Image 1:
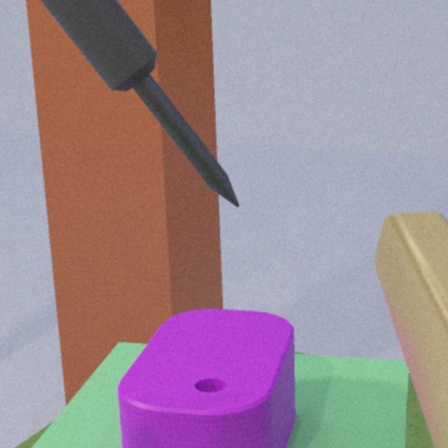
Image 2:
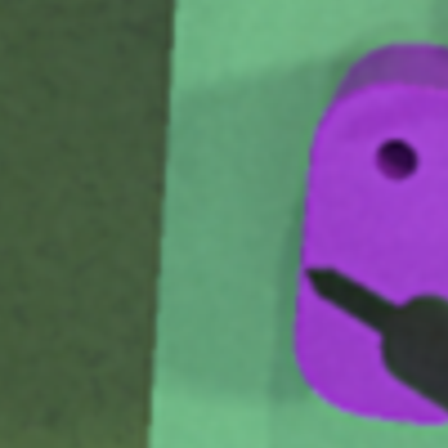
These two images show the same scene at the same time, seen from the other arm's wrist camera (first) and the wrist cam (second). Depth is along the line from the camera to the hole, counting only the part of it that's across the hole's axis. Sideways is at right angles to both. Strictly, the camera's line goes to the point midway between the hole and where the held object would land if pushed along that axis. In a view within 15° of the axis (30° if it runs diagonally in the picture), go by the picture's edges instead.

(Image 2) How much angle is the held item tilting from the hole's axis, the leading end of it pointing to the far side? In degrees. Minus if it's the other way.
20
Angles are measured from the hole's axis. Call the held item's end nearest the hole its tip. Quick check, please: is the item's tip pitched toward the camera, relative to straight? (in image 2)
No
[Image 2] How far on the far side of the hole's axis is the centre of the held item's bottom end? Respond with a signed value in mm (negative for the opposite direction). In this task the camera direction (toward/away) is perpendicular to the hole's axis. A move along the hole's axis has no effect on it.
5
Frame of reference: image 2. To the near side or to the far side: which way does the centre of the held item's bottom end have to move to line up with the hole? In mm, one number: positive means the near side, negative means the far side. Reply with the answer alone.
5
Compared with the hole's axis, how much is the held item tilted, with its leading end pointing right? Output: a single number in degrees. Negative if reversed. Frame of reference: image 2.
-28
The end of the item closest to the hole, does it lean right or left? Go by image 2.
It leans left.
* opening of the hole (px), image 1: [210, 385]
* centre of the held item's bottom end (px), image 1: [238, 206]
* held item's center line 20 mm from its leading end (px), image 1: [177, 127]
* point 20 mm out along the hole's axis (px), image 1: [206, 295]
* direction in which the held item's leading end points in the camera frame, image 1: [0.61, 0.75, 0.24]
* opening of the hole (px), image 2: [396, 159]
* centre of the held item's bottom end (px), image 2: [306, 270]
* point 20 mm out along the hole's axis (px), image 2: [377, 207]
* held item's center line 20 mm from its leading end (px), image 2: [372, 310]
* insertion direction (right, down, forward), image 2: [0.00, -0.37, 0.93]
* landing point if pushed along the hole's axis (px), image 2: [350, 171]
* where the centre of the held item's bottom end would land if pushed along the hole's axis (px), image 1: [244, 381]
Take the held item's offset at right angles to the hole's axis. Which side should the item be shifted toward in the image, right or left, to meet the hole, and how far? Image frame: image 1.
Left, 7 mm
